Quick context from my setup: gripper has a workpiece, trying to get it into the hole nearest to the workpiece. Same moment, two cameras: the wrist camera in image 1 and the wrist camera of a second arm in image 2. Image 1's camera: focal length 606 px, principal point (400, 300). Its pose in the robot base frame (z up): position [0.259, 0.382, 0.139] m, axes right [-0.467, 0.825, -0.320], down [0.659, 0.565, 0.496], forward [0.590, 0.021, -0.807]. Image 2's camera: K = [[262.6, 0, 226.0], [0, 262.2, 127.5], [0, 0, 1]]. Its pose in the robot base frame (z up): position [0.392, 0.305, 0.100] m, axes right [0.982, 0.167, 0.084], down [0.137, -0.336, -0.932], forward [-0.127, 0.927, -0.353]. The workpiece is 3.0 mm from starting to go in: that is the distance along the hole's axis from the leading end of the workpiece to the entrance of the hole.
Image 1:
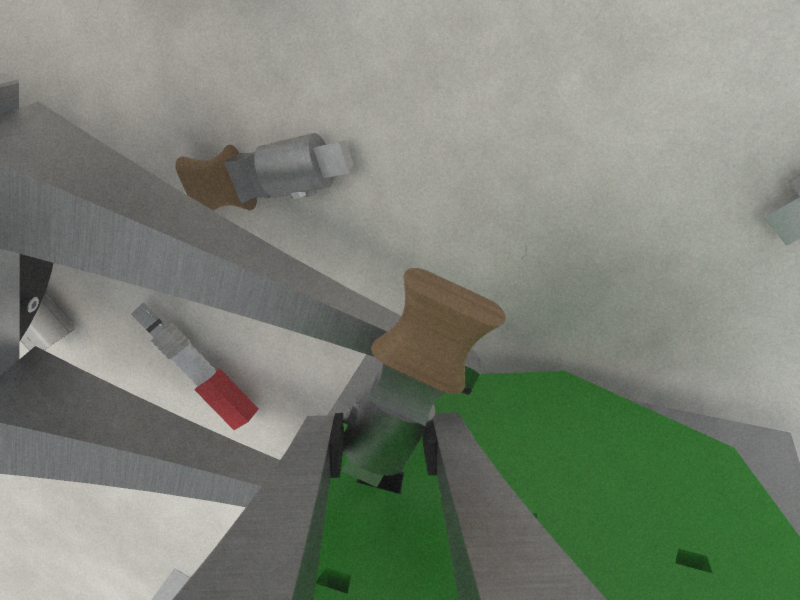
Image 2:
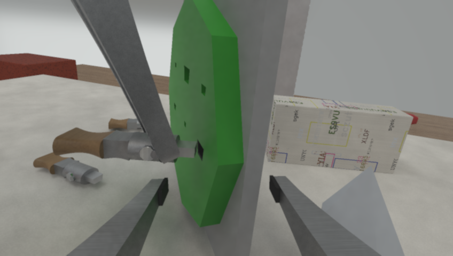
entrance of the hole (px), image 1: (382, 477)
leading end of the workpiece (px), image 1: (362, 472)
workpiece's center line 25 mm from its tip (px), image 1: (400, 398)
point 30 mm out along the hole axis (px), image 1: (380, 372)
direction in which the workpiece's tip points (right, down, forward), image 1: [-0.34, 0.74, 0.58]
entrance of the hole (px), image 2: (200, 150)
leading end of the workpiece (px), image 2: (195, 149)
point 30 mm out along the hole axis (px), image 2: (125, 156)
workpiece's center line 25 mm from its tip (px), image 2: (134, 145)
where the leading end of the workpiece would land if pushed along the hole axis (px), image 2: (202, 149)
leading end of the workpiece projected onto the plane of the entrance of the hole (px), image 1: (362, 481)
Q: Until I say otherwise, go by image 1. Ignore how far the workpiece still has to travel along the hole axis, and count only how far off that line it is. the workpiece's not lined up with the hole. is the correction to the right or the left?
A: to the right
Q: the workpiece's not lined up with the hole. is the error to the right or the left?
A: to the left
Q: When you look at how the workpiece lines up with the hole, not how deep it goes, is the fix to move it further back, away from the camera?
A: Yes
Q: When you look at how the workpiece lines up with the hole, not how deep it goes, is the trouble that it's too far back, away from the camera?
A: No
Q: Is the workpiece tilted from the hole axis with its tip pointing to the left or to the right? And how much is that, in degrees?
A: 19° left
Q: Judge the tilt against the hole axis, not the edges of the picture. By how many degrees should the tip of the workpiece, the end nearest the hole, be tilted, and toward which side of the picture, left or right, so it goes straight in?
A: 19° to the right
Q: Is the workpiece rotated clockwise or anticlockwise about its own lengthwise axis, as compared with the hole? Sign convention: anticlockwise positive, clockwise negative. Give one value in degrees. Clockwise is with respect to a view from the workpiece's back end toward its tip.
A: 5
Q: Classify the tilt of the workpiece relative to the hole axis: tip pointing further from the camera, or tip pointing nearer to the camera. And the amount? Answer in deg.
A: 7° further
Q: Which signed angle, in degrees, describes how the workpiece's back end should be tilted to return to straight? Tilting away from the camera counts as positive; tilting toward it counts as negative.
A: +7°
